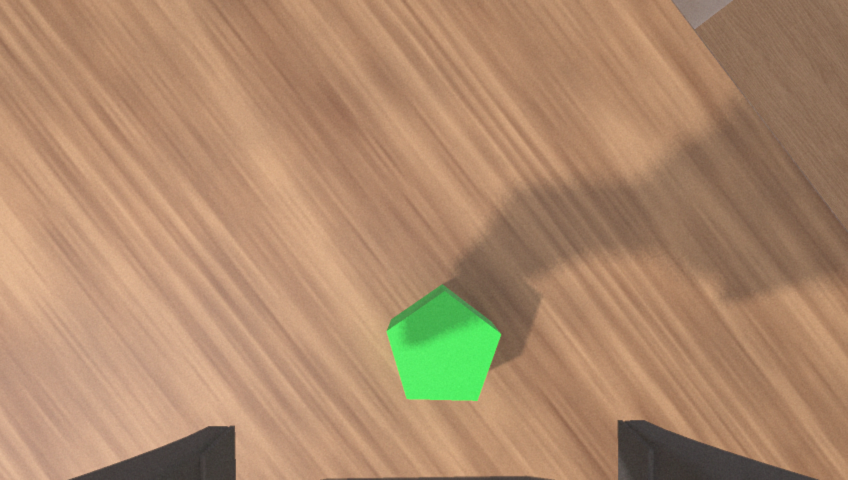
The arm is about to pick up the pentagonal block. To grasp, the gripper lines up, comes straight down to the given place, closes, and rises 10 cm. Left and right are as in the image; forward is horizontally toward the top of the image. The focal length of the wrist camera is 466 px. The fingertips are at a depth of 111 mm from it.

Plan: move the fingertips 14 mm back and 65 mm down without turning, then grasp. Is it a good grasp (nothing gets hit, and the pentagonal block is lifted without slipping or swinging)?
No
